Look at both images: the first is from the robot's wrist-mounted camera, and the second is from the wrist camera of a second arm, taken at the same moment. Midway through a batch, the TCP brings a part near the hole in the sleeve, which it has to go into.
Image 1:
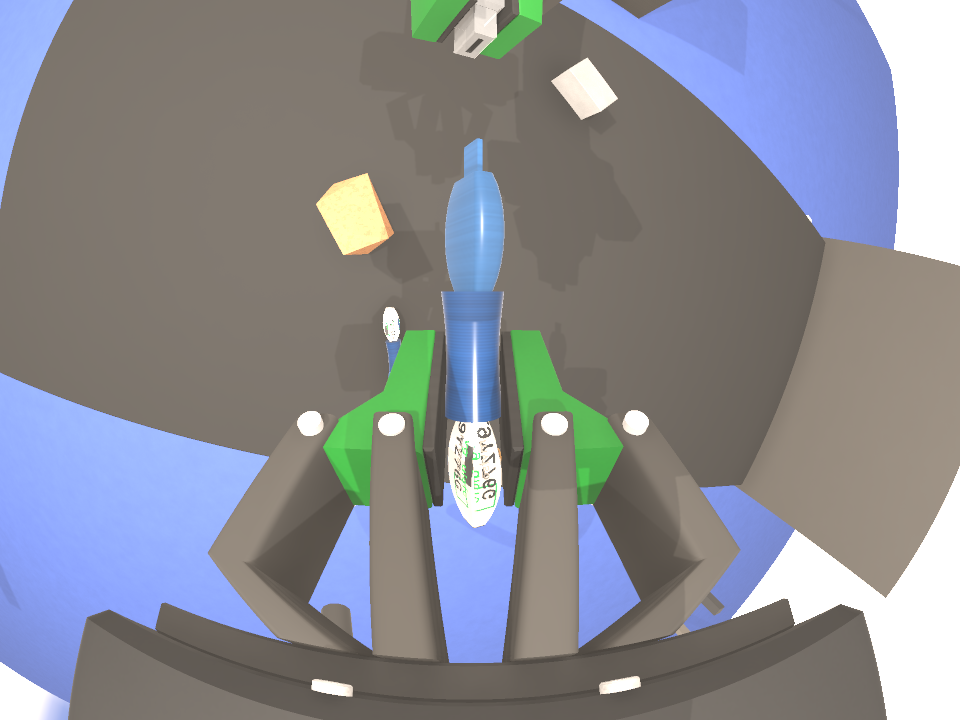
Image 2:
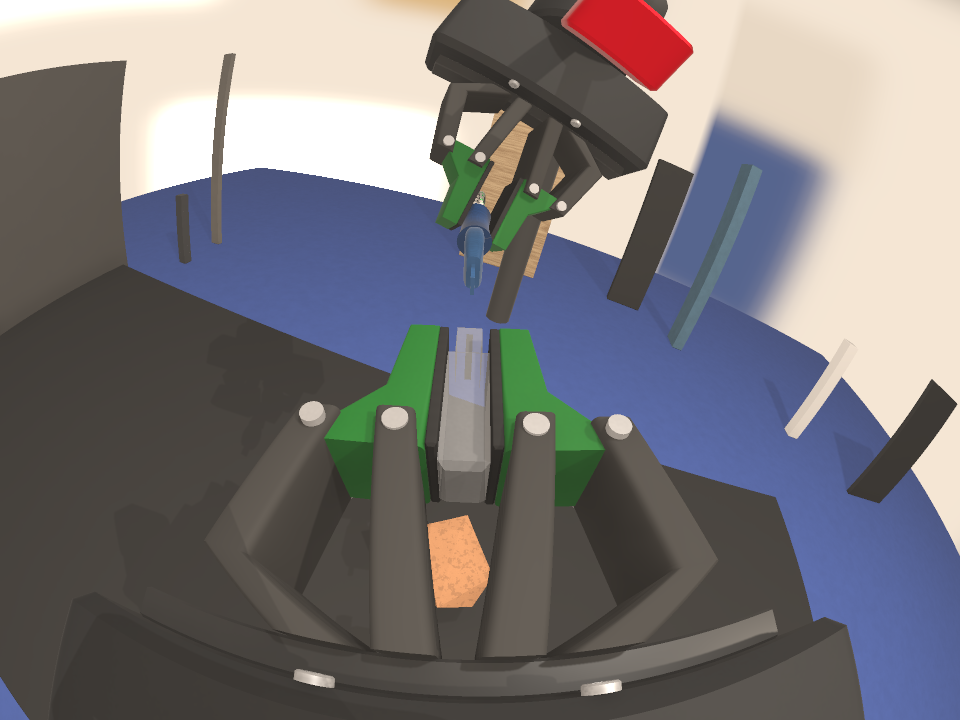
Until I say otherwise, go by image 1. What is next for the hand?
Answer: It's lined up and straight, so slide it straight in.

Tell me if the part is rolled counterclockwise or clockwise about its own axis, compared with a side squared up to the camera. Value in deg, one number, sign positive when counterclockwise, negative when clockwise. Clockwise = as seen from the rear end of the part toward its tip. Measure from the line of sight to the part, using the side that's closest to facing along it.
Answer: -27.1

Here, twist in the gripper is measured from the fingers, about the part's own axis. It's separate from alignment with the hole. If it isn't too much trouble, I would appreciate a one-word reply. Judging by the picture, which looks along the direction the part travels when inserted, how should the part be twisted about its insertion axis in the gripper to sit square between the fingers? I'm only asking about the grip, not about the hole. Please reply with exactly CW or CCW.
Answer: CCW
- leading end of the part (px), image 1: [473, 143]
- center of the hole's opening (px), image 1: [474, 45]
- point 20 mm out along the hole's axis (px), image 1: [473, 108]
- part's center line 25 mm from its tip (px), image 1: [472, 245]
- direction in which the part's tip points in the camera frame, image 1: [0.00, -0.98, -0.17]
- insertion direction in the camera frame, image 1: [0.00, -0.98, -0.17]
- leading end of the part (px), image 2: [472, 286]
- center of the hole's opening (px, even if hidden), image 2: [469, 345]
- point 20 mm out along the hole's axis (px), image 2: [471, 302]
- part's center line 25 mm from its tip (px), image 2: [473, 252]
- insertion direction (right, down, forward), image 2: [0.00, 0.66, -0.75]
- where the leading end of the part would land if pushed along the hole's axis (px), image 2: [469, 345]
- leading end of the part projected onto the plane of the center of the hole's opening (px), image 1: [474, 45]

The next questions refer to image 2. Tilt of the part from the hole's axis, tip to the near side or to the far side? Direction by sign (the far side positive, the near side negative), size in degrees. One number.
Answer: 0.0
